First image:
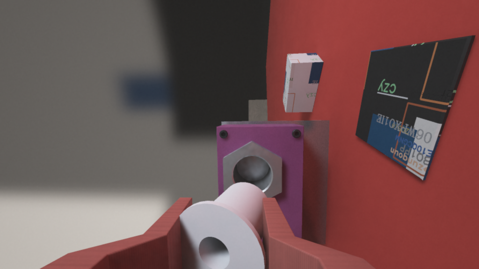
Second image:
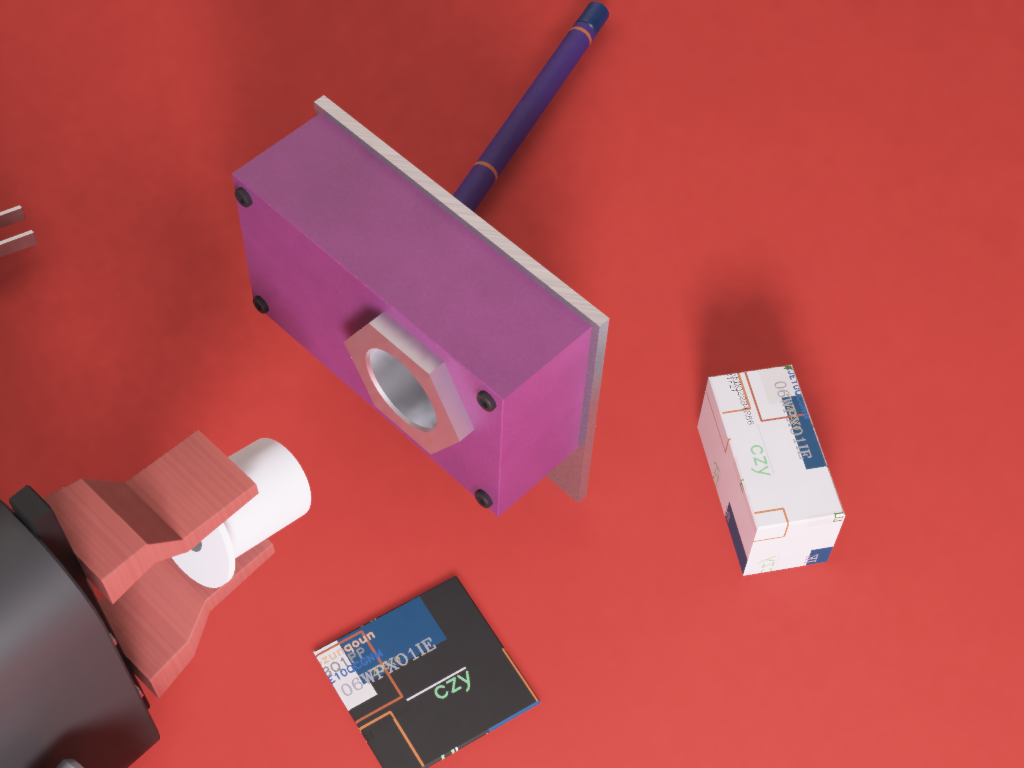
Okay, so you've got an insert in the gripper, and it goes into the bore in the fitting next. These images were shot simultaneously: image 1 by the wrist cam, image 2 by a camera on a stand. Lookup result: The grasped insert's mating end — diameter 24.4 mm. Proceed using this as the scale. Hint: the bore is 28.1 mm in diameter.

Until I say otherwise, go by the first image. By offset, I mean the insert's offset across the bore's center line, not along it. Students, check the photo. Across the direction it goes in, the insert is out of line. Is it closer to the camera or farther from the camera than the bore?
Farther

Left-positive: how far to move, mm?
-2.2 mm

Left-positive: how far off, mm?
2.2 mm

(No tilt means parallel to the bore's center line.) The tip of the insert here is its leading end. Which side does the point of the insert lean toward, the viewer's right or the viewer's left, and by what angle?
The viewer's right, 14.9°

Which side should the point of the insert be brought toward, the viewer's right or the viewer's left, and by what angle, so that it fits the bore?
The viewer's left, 14.9°

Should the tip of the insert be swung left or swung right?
It should be swung left.
